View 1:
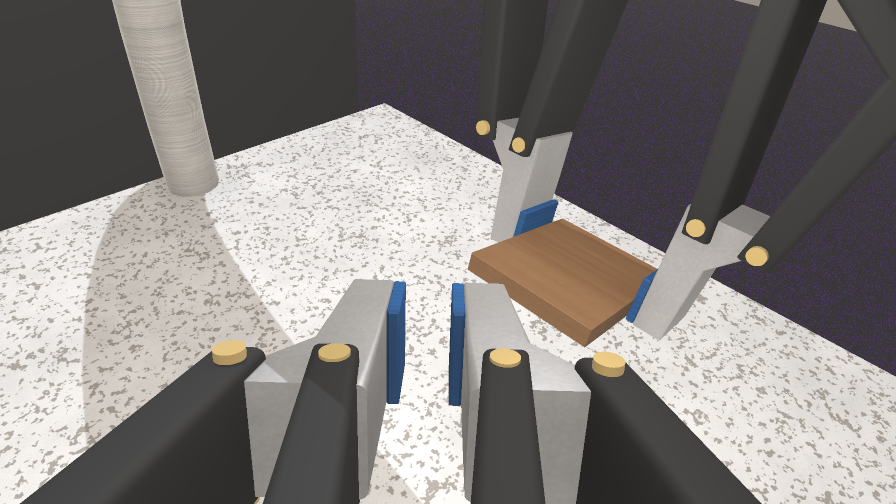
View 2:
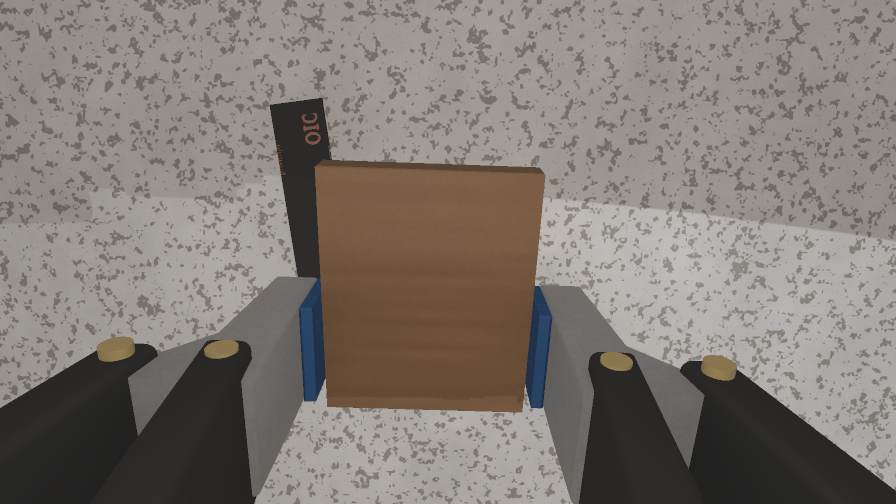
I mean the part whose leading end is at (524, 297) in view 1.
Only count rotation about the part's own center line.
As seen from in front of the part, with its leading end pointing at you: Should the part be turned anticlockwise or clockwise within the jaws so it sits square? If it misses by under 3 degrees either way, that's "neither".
neither
